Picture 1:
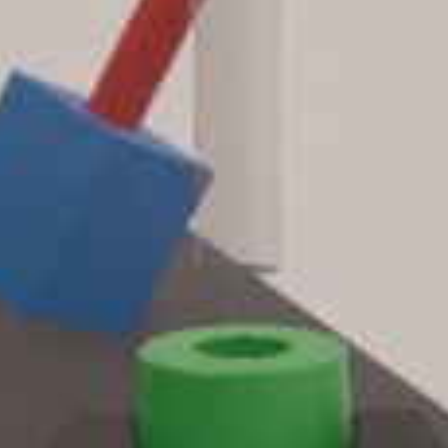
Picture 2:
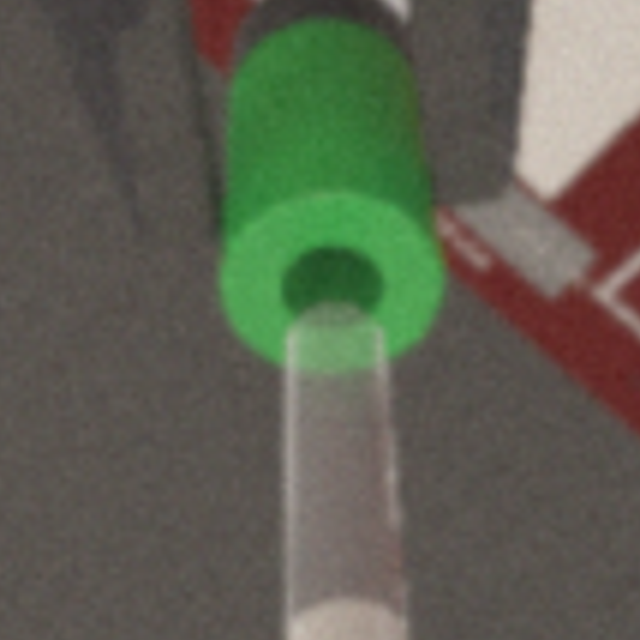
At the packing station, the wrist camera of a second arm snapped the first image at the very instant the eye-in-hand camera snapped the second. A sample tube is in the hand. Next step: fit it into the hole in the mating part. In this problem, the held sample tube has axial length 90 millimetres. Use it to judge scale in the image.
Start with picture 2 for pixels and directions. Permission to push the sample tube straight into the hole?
Yes. It's lined up and straight, so slide it straight in.
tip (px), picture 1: (241, 269)
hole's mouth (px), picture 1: (242, 346)
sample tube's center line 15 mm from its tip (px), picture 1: (239, 149)
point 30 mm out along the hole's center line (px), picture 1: (238, 106)
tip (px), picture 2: (334, 339)
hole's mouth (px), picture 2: (332, 288)
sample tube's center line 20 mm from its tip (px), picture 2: (339, 460)
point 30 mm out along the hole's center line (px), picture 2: (339, 463)
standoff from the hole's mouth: 9.6 mm
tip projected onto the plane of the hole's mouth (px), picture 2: (332, 288)
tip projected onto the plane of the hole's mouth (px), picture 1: (242, 346)
